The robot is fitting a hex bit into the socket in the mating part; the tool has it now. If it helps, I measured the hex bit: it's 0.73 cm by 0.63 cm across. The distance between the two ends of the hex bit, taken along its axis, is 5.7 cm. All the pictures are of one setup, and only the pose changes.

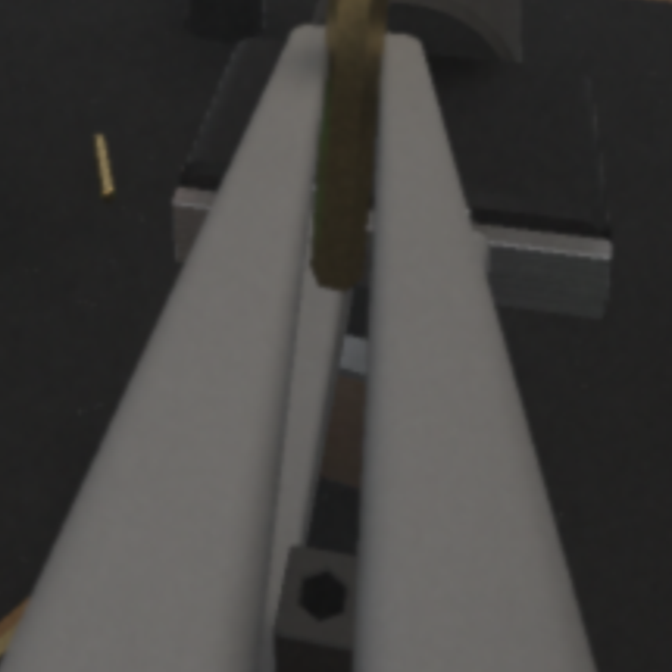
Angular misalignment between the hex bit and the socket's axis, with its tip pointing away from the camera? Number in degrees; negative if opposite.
3

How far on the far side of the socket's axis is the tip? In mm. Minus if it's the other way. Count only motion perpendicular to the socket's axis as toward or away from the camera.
-0.2
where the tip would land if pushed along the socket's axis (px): (334, 595)

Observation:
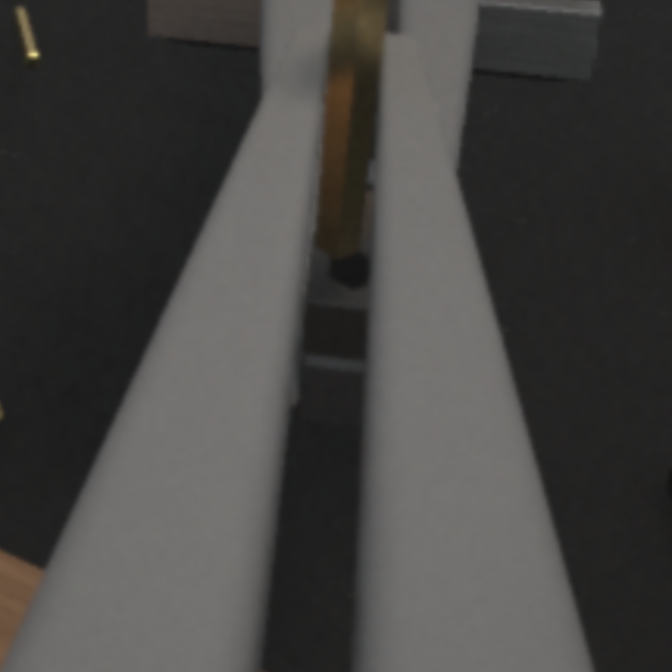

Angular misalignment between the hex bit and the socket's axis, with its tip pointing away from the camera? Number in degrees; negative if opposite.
12

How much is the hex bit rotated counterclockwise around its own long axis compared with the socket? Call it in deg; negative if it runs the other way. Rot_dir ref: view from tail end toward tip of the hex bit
0

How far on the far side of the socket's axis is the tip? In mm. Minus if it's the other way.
-1.8
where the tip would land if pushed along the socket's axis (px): (334, 274)

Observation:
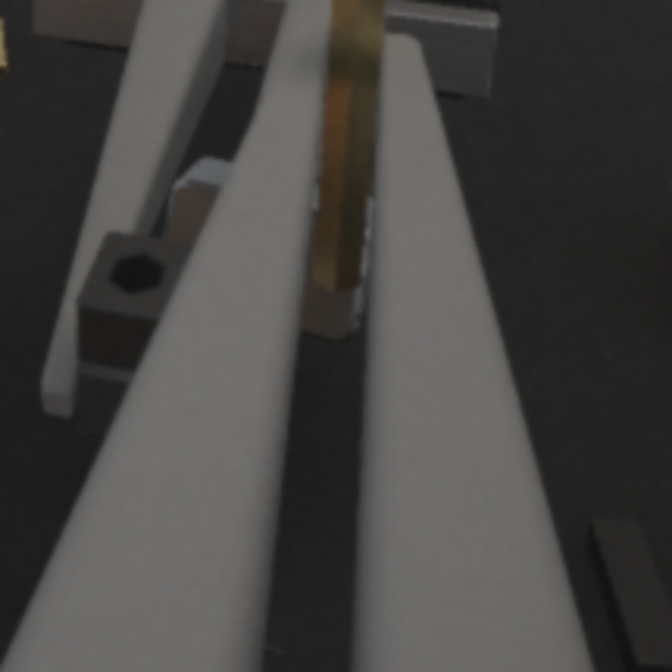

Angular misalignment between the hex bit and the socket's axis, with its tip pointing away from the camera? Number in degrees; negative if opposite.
2

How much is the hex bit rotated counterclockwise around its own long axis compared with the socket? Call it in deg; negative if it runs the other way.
-1

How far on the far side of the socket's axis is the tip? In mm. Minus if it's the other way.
-0.3
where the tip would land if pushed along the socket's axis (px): (337, 281)

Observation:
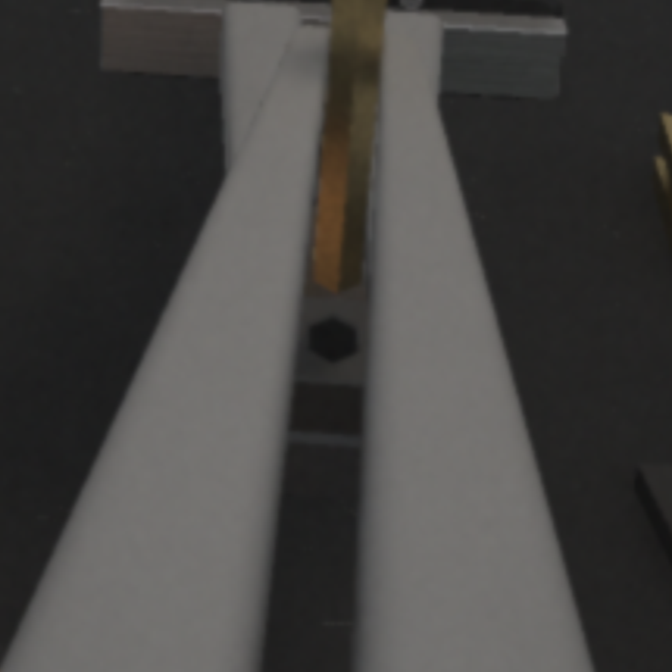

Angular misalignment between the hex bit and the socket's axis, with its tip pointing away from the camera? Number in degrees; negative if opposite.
0

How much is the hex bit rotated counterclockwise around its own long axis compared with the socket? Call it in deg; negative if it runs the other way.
0

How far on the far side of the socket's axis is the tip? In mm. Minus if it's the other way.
-0.1
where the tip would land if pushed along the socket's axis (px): (332, 337)

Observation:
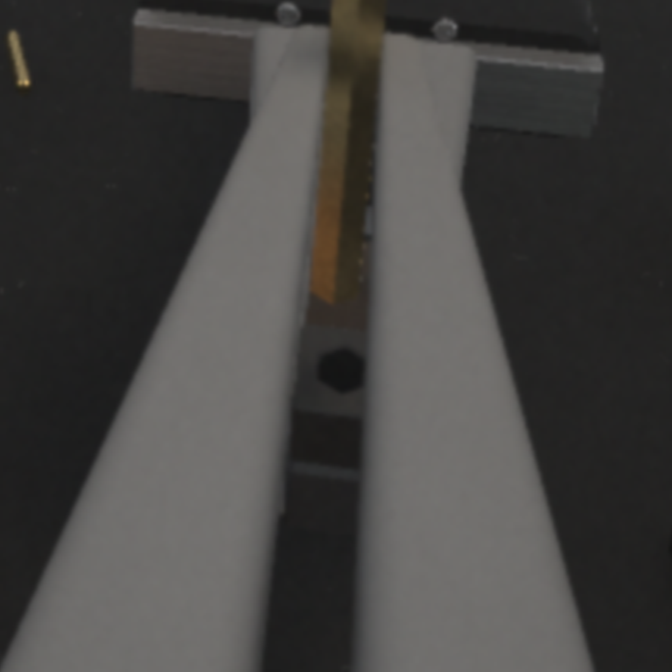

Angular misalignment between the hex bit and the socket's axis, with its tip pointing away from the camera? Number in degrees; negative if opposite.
-4

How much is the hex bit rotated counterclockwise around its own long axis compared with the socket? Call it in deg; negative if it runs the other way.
-3
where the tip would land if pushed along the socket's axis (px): (328, 366)

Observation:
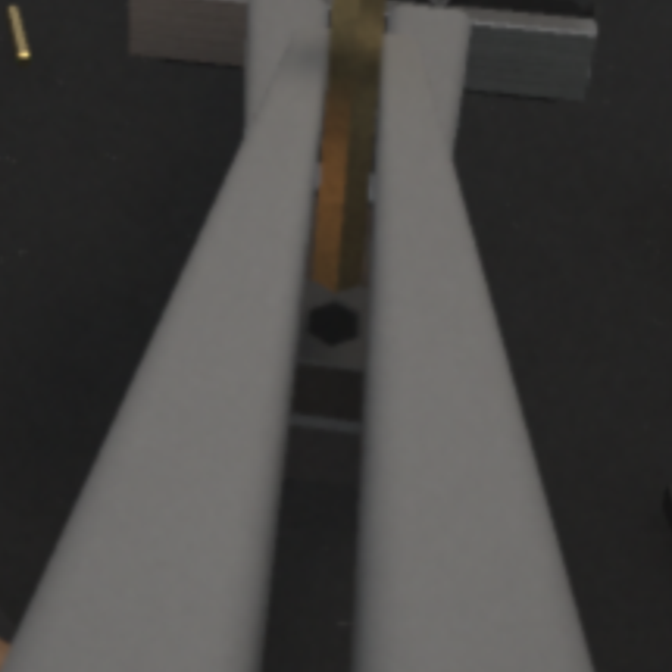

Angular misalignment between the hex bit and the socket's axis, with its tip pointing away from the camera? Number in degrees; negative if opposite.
0

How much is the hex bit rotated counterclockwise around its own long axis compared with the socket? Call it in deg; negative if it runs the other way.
0

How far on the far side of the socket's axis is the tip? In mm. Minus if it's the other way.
0.0
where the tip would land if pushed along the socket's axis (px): (333, 321)

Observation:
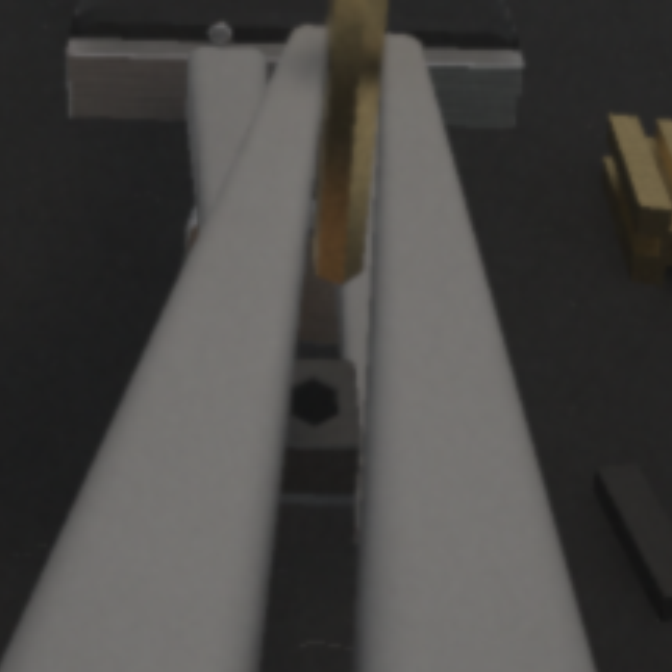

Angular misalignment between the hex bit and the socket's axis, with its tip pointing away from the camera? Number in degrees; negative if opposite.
2

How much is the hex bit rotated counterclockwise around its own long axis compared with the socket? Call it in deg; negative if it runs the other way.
8

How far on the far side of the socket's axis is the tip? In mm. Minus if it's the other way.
1.9
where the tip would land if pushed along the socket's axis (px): (327, 389)

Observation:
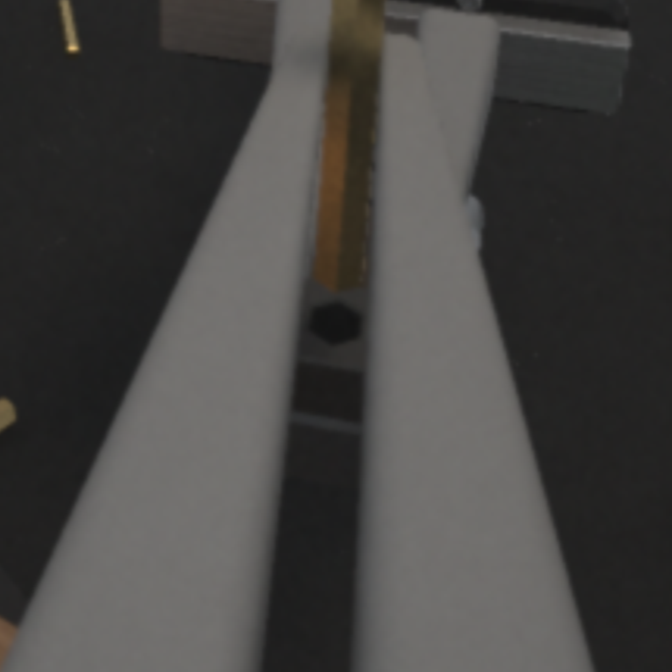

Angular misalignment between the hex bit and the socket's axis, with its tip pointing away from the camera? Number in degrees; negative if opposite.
0

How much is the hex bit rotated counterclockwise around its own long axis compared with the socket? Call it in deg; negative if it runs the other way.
0

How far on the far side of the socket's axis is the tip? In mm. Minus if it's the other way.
0.1
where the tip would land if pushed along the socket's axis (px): (335, 320)
